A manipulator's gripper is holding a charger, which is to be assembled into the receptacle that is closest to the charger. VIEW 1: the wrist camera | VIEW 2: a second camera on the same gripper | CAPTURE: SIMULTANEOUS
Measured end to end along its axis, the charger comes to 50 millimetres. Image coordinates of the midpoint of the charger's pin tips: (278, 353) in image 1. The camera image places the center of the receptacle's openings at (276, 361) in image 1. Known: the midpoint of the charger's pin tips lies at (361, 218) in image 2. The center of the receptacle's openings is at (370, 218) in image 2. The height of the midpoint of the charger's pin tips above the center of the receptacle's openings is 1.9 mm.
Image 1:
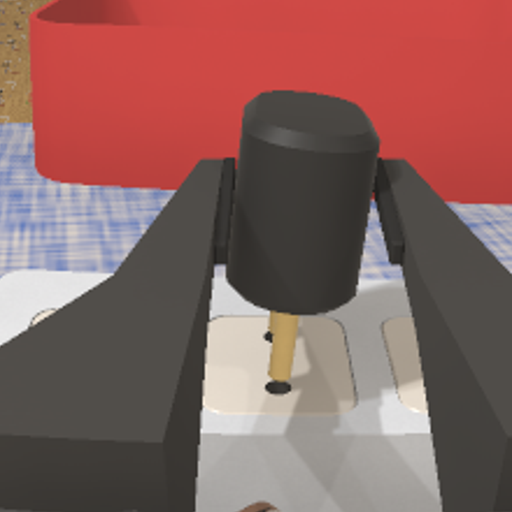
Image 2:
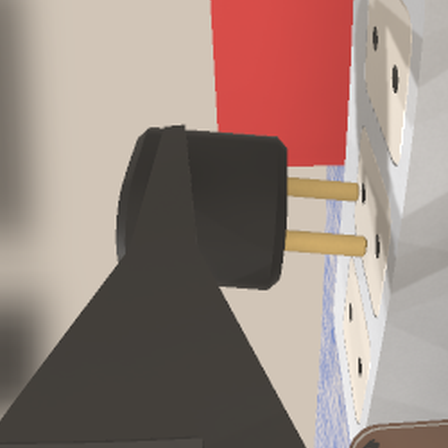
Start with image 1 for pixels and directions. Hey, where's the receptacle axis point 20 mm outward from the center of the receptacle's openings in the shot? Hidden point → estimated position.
(280, 273)
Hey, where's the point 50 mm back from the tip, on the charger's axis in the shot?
(311, 111)
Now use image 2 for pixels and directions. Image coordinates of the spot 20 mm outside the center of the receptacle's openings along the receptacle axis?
(278, 221)
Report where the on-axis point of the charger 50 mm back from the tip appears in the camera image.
(131, 199)
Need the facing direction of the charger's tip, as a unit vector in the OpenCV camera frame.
[0.99, 0.08, -0.07]
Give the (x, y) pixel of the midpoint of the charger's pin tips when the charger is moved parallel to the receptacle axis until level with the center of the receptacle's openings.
(370, 218)
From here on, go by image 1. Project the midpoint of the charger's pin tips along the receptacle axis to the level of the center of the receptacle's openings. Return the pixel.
(278, 361)
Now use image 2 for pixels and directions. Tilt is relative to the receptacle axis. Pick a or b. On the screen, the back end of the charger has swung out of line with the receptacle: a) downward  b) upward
b
